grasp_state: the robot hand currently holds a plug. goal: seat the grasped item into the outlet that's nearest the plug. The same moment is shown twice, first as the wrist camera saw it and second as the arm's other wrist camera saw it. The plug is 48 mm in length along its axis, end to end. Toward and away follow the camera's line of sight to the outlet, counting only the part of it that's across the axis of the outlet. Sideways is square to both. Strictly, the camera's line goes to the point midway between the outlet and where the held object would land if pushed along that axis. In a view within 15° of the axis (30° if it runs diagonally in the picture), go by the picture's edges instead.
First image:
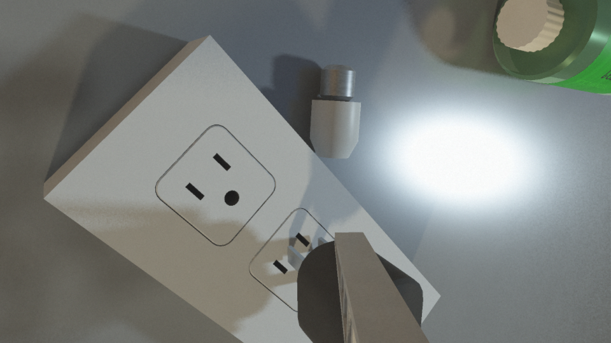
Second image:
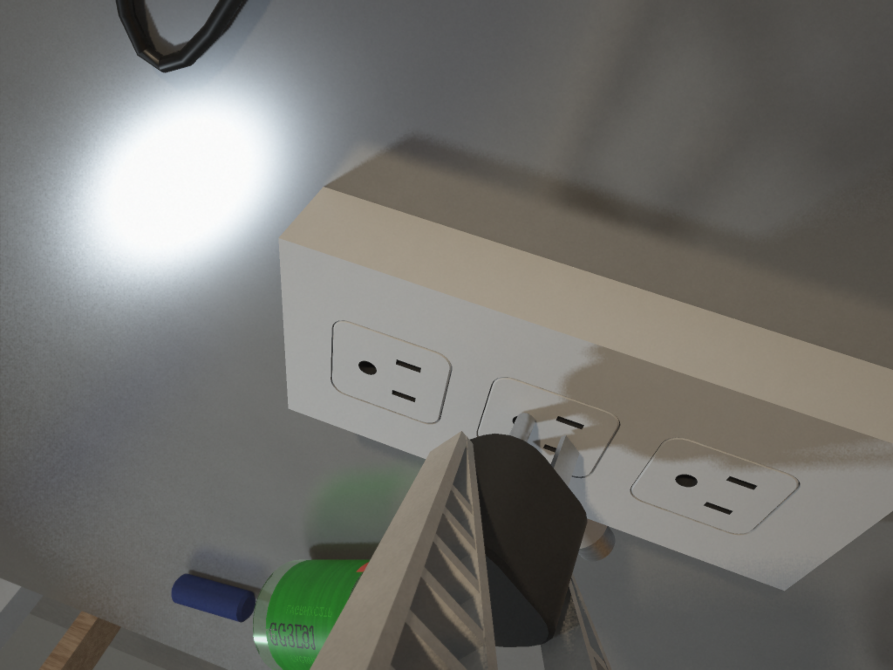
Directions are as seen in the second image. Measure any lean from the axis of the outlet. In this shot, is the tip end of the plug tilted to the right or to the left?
It's tilted to the right.

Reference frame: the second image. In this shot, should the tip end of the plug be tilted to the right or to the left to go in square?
It should be tilted to the left.
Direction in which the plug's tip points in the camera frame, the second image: [0.39, -0.56, 0.73]
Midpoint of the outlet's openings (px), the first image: (300, 261)

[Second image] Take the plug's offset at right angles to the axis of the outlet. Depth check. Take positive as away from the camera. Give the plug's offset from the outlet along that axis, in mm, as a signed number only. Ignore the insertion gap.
+1

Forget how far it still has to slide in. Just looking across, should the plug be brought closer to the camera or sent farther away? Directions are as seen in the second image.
closer
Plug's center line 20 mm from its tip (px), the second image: (515, 492)
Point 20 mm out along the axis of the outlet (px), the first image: (329, 280)
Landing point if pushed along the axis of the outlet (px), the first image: (302, 260)
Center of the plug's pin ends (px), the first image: (304, 261)

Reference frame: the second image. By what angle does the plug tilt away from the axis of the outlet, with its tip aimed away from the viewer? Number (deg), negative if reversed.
6
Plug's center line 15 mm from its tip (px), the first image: (325, 280)
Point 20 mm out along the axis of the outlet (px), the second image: (526, 494)
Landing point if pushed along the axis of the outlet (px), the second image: (540, 431)
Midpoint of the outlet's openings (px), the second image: (543, 430)
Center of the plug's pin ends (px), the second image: (539, 435)
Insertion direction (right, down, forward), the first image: [-0.50, -0.15, 0.86]

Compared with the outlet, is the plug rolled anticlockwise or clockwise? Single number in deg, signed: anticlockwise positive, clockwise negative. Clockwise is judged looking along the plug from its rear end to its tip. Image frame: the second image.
-39

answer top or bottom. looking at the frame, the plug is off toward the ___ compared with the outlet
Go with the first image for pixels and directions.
top

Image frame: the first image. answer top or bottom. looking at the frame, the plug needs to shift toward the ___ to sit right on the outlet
bottom
